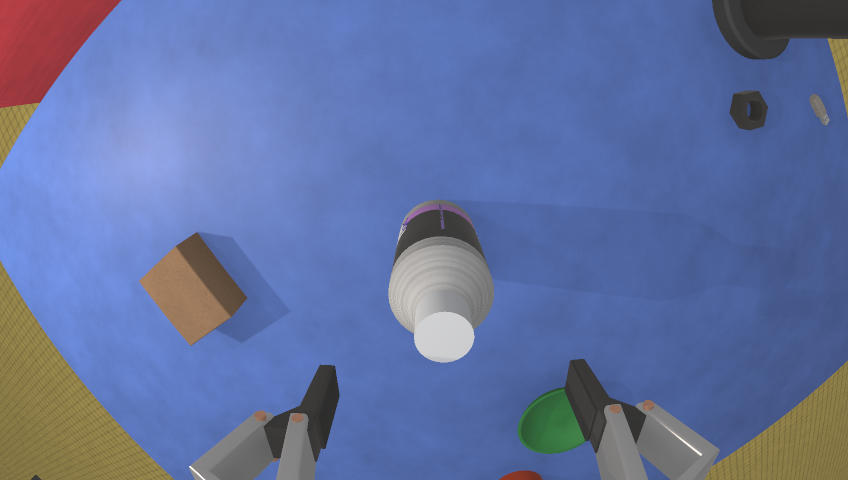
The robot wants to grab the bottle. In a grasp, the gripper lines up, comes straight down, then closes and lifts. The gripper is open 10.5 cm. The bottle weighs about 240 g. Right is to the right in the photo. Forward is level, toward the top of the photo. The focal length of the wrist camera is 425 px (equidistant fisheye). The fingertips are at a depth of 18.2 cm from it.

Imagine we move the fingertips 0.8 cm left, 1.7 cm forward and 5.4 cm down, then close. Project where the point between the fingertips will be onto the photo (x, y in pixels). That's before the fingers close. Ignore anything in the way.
(435, 295)

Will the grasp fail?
No.

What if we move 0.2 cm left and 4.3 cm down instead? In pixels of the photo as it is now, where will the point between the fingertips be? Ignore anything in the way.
(445, 332)

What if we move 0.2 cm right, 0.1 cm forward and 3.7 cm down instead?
(453, 336)

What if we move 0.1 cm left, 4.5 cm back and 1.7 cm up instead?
(449, 473)
